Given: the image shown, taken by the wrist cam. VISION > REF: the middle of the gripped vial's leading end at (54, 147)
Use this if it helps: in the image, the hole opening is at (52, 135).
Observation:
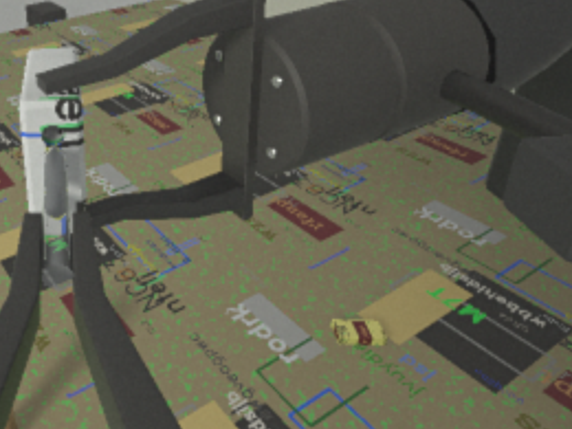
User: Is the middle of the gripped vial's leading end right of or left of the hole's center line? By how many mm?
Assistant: 0.6 mm right
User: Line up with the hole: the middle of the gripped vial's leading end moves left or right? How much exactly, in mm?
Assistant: 0.6 mm left
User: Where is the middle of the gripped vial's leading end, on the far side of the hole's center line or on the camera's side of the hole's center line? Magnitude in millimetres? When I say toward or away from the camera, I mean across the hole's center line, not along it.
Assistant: 5.0 mm to the far side
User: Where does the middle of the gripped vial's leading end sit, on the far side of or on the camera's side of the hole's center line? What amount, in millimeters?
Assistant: 5.0 mm to the far side
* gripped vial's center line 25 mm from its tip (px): (55, 184)
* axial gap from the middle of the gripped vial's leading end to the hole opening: 0.2 mm
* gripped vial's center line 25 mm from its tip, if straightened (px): (53, 184)
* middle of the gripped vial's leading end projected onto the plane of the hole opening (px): (54, 147)
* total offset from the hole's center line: 5.0 mm
